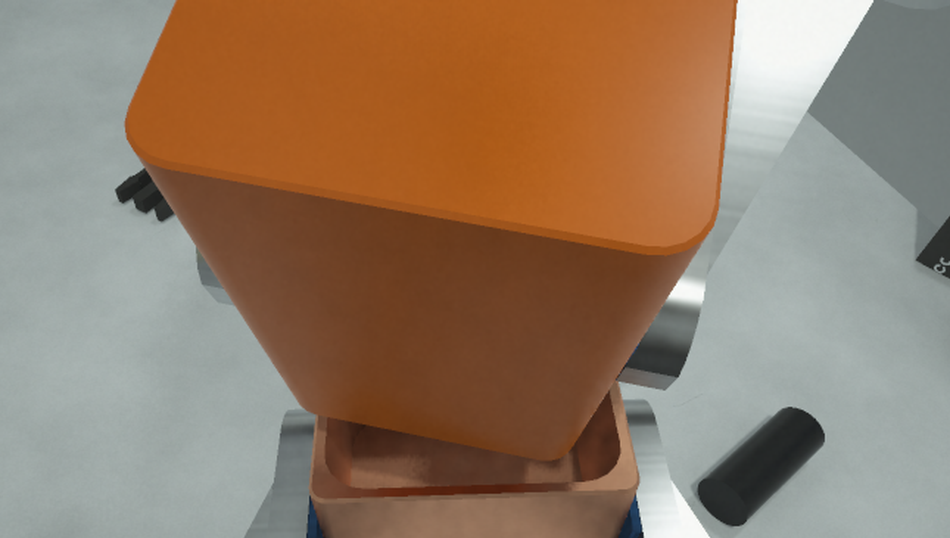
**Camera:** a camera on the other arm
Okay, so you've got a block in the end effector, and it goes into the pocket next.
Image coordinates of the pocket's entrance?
[469, 394]
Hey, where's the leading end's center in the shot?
[447, 344]
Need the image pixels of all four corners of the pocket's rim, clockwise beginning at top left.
[335, 321], [593, 314], [628, 480], [321, 490]
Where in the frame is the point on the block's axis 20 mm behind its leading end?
[446, 265]
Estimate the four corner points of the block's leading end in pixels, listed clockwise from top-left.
[338, 236], [598, 284], [571, 467], [287, 409]
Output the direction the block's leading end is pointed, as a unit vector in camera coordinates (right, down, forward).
[0.01, 0.36, 0.93]
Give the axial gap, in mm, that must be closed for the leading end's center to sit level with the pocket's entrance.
11 mm
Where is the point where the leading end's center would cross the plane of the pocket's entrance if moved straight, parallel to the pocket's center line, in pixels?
[448, 398]
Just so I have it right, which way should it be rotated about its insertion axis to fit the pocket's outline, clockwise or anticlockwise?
Anticlockwise
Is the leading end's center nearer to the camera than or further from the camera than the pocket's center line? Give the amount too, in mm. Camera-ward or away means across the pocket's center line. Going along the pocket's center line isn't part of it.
1 mm nearer
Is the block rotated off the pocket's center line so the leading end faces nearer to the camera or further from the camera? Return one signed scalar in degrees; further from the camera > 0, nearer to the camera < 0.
18
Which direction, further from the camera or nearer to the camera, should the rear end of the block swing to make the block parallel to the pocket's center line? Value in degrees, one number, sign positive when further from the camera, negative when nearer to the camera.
18
